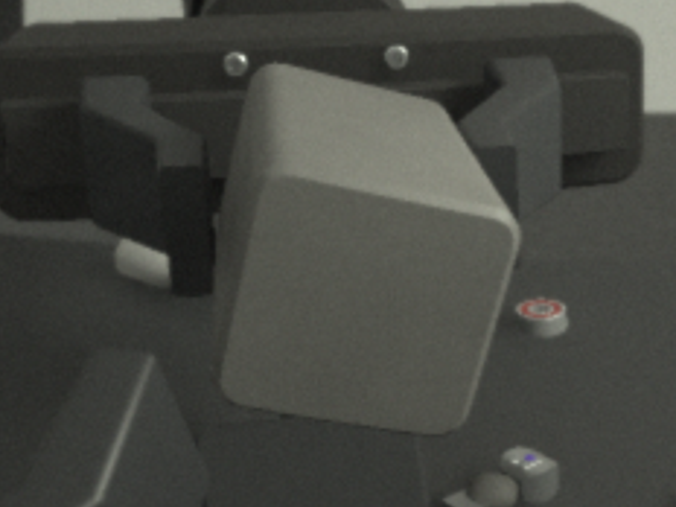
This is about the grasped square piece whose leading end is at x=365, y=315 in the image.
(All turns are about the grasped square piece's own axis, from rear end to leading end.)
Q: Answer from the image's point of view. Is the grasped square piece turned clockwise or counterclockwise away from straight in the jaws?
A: Clockwise

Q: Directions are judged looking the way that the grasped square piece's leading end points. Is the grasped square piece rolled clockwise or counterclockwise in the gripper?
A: Counterclockwise

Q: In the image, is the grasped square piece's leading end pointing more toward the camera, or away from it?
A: Toward
